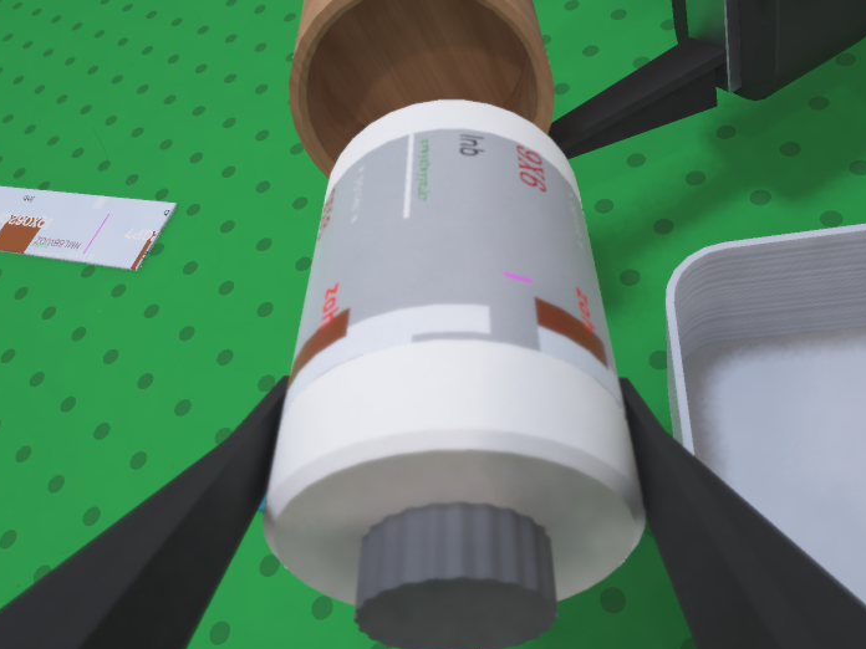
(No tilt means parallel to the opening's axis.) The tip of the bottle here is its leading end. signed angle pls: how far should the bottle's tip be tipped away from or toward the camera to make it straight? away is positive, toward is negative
-2°

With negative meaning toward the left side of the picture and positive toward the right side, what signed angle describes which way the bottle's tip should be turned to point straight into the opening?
-2°

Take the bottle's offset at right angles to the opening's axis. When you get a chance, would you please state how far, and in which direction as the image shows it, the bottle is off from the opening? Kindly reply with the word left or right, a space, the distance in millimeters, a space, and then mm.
right 6.6 mm

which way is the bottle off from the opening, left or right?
right
